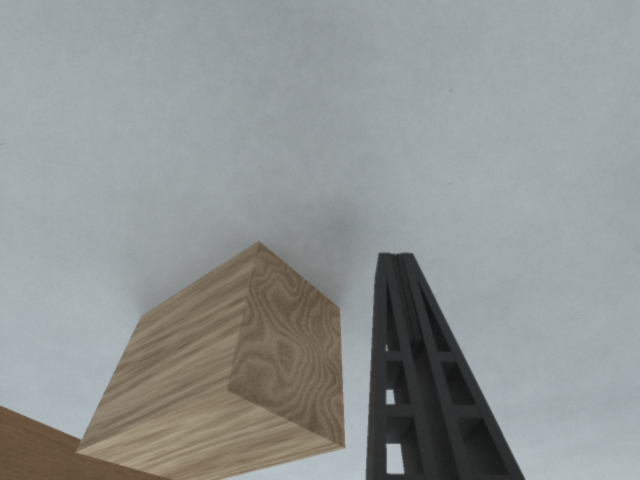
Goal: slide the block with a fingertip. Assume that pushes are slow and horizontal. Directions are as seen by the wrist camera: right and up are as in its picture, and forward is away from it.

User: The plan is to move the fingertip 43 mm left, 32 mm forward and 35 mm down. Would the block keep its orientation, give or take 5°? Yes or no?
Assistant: Yes

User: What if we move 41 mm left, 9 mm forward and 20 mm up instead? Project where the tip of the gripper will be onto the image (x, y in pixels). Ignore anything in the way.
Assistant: (244, 194)

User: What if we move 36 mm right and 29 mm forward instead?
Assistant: (480, 259)

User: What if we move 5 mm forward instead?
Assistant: (389, 264)

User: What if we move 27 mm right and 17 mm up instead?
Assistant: (494, 199)

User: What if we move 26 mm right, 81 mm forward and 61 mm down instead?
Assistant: (411, 376)

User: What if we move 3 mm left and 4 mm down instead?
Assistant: (379, 280)
